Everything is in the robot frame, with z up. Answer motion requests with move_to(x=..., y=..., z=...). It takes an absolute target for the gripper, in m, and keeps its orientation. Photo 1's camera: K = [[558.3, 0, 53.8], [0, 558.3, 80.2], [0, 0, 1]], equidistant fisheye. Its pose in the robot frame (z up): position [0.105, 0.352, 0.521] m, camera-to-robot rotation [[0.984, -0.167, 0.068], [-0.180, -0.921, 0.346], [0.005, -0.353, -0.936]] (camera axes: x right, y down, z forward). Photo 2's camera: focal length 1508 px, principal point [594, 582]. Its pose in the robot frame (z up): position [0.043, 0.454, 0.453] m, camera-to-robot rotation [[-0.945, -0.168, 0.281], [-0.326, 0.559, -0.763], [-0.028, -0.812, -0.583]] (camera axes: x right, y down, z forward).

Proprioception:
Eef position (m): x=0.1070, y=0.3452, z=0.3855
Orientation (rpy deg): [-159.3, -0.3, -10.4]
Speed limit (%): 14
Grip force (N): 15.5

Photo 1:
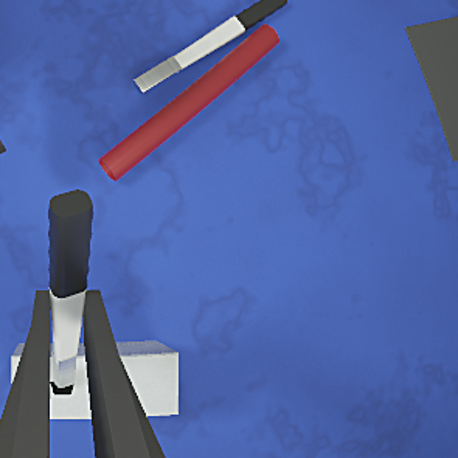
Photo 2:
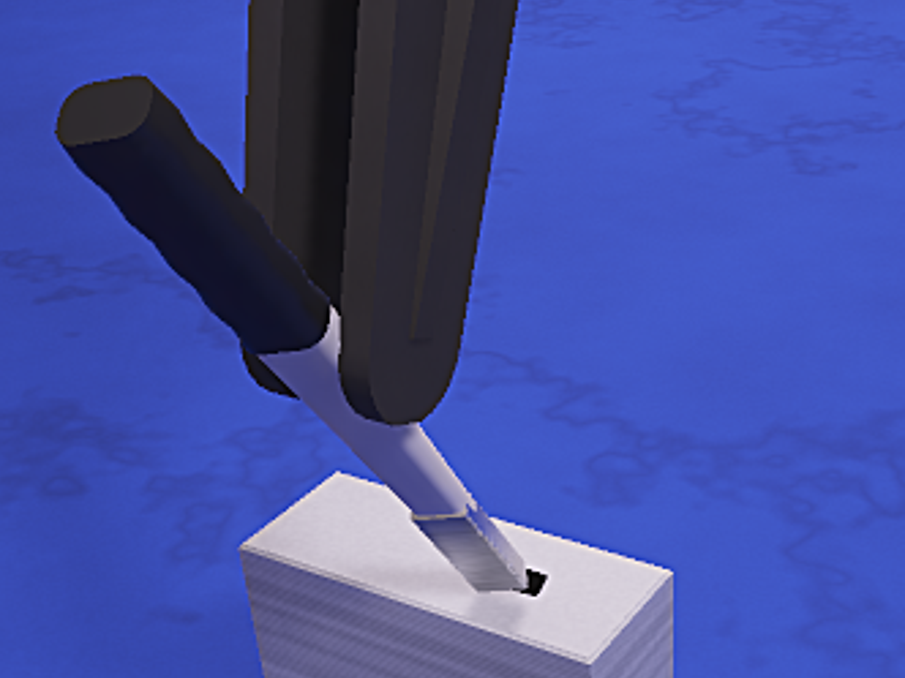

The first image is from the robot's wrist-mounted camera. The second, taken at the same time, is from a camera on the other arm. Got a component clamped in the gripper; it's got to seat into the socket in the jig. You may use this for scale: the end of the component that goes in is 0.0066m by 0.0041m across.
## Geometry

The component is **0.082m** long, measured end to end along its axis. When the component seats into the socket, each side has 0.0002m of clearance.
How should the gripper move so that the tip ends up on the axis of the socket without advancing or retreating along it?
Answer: move_to(x=0.1060, y=0.3428, z=0.3855)
